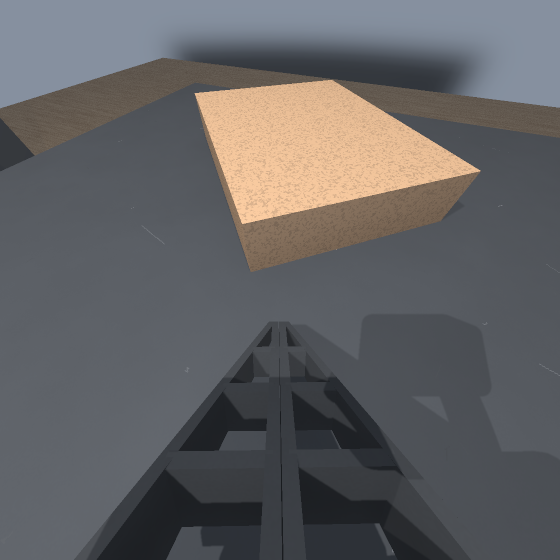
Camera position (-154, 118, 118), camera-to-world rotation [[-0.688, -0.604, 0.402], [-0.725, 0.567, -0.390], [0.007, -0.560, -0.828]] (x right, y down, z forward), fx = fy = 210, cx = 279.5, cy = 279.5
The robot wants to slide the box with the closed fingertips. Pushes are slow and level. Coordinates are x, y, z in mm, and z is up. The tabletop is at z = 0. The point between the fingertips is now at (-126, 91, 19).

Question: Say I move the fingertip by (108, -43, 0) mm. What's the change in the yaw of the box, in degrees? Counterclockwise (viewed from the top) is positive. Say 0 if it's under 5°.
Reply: -18

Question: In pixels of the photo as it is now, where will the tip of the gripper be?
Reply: (223, 195)

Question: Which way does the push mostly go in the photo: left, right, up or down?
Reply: up
